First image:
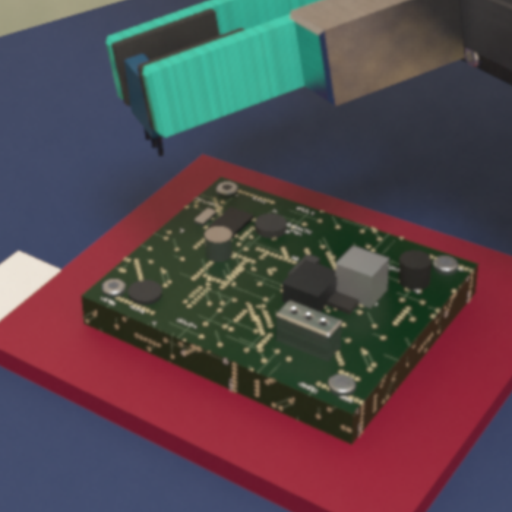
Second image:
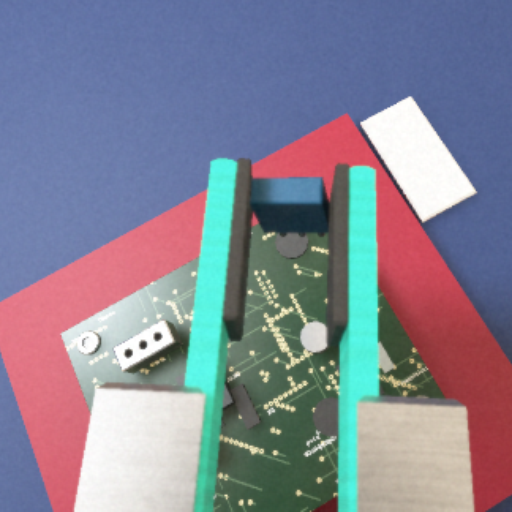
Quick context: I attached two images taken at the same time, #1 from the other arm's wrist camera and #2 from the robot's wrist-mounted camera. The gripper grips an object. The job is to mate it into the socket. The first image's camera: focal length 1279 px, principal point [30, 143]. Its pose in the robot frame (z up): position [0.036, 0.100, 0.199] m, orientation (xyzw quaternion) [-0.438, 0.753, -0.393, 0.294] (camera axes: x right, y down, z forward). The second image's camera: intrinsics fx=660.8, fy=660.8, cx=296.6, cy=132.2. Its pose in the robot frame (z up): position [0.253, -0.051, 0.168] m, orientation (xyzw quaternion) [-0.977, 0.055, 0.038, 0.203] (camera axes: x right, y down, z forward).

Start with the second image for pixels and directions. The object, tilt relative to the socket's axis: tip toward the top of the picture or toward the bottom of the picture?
down
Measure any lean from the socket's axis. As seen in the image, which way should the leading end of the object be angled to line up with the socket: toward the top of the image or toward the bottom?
top
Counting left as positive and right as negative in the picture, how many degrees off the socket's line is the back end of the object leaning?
2°
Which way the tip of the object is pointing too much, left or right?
It points too much to the right.
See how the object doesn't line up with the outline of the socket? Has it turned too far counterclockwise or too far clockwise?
clockwise
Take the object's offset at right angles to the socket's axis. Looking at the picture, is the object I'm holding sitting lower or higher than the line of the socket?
higher
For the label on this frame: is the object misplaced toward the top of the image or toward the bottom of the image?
Top
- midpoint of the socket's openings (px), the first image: [308, 316]
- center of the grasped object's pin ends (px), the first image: [154, 146]
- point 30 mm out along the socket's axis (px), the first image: [310, 199]
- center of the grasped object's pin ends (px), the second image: [302, 233]
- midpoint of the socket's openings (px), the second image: [143, 344]
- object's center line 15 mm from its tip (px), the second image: [290, 203]
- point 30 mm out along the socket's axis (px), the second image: [90, 328]
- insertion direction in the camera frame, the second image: [0.10, 0.39, 0.91]
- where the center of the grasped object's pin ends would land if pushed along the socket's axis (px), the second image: [313, 264]
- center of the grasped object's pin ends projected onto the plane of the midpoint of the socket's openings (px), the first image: [160, 247]
